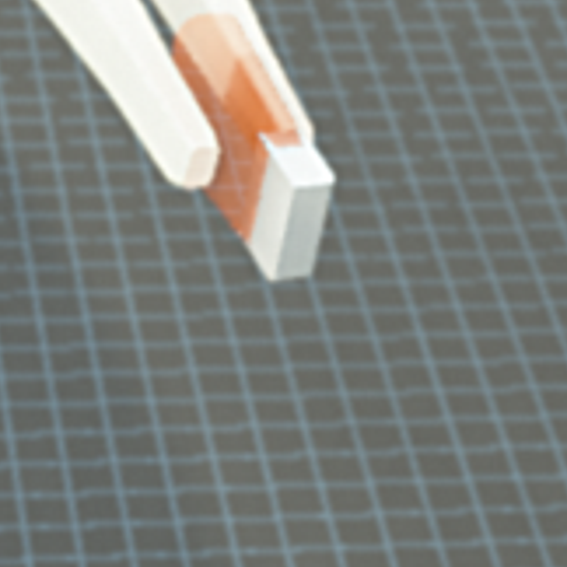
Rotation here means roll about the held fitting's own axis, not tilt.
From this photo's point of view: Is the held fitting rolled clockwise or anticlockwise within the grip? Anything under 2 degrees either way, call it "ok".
anticlockwise
